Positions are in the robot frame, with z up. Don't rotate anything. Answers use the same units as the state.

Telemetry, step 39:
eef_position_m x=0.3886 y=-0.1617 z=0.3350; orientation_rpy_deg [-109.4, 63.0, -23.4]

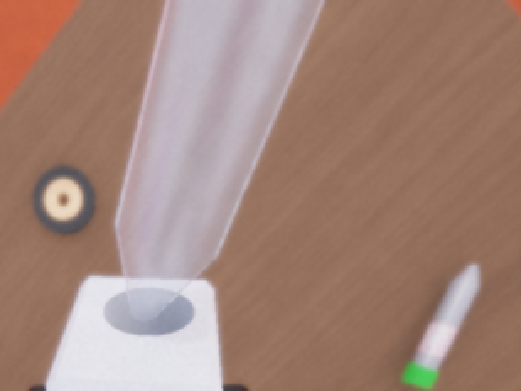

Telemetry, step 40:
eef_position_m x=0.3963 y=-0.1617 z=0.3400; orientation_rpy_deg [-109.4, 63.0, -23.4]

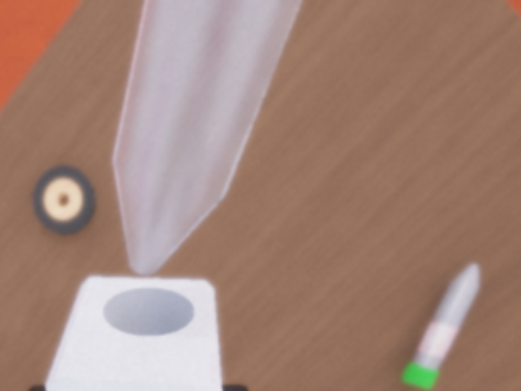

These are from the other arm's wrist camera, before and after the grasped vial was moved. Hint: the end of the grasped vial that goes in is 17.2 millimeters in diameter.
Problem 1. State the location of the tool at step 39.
x=0.3886 y=-0.1617 z=0.3350
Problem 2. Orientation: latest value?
[-109.4, 63.0, -23.4]
